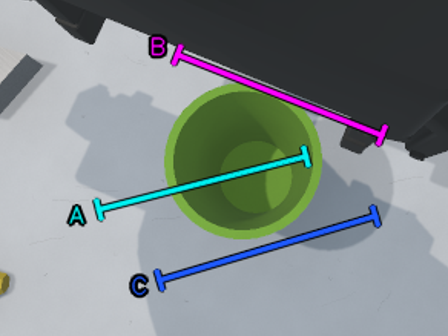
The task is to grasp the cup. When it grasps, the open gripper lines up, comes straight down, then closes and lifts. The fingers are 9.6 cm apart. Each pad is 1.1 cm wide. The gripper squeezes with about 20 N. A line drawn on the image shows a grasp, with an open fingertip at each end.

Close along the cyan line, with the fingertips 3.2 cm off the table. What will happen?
A finger hits the cup on the way in.
